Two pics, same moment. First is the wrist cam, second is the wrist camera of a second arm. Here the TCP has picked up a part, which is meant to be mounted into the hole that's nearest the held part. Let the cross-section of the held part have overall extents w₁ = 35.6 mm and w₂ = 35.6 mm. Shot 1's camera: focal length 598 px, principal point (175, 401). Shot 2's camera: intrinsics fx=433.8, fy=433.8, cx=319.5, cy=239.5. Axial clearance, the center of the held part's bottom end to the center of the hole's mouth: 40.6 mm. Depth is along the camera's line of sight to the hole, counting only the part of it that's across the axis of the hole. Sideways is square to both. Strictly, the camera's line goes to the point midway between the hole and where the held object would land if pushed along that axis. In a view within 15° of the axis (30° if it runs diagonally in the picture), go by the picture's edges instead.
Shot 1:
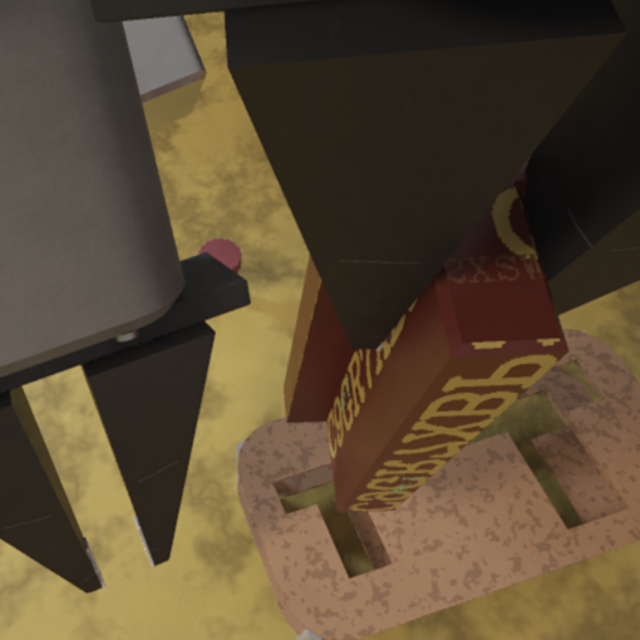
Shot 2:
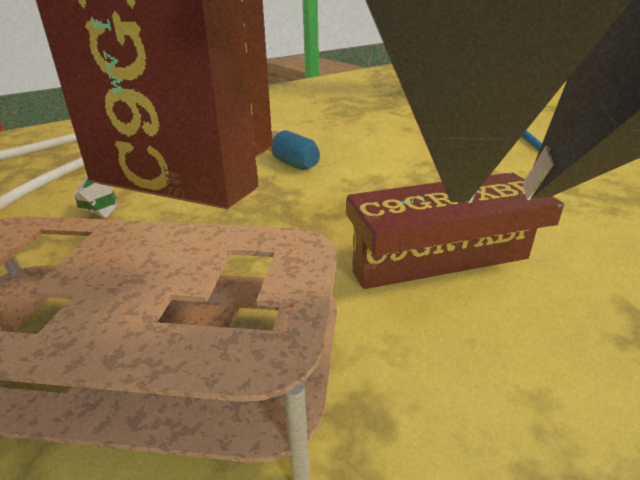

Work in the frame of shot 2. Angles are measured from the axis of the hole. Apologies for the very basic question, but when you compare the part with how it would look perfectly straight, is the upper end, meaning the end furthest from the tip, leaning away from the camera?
Yes
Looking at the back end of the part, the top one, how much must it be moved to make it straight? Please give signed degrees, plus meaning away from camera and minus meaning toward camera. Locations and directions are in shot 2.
-2°
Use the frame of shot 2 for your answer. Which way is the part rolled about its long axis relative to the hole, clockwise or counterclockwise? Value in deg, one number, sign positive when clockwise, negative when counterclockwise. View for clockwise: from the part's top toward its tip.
17
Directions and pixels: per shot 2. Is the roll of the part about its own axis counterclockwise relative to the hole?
No
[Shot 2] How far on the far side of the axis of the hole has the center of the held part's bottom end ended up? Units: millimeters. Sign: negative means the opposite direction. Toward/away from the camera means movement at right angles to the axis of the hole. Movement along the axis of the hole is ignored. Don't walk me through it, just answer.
-8.6
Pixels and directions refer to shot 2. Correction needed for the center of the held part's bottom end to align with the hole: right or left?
Right
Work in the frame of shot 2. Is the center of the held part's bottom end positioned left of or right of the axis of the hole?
Left
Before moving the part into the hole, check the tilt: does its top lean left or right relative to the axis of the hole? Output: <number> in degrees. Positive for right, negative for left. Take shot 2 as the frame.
1
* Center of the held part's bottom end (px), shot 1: (355, 446)
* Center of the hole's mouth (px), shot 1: (346, 515)
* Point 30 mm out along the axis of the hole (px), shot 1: (364, 488)
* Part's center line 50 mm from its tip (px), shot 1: (405, 361)
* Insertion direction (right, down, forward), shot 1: [0.09, 0.43, 0.90]
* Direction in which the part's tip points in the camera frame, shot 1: [0.08, 0.40, 0.91]
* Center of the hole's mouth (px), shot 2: (237, 284)
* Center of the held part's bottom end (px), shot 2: (208, 169)
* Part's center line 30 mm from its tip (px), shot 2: (187, 25)
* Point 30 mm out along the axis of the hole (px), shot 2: (223, 193)
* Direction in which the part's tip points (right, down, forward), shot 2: [0.01, 0.87, 0.49]
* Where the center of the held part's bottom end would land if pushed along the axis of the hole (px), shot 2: (231, 304)
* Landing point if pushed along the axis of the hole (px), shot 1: (333, 491)
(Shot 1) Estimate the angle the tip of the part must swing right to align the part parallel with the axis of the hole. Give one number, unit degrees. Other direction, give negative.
2
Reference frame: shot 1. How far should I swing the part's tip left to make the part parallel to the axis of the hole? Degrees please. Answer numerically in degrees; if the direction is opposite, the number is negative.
-2
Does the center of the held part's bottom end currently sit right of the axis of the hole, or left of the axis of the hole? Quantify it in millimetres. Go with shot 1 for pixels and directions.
Left, 7.4 mm
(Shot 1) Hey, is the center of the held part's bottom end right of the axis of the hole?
No
